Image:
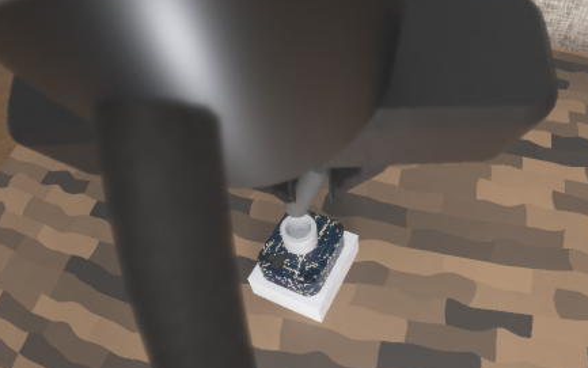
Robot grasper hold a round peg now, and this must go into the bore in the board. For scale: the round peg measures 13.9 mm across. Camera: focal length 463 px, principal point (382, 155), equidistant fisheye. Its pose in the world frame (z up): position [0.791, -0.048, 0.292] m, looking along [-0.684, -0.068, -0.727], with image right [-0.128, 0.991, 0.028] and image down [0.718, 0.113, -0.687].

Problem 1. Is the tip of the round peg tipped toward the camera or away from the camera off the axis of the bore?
away
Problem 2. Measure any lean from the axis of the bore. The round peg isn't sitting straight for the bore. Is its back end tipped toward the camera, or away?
Toward
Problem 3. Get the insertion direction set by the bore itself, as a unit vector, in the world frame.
[0.00, 0.00, -1.00]
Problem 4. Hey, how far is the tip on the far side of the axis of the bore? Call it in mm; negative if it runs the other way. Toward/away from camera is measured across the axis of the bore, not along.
-0.7
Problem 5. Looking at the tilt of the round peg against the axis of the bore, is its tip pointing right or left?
left
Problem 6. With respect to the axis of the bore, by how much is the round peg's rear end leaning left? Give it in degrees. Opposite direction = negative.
-19
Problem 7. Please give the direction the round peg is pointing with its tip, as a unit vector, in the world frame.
[-0.06, -0.39, -0.92]
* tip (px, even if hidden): (294, 209)
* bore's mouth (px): (298, 227)
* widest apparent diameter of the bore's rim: 26 px
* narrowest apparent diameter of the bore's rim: 21 px
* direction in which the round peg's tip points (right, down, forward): [-0.40, 0.55, 0.73]
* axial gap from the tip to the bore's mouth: 20.5 mm
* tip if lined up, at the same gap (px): (294, 208)
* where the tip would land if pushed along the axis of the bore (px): (298, 228)
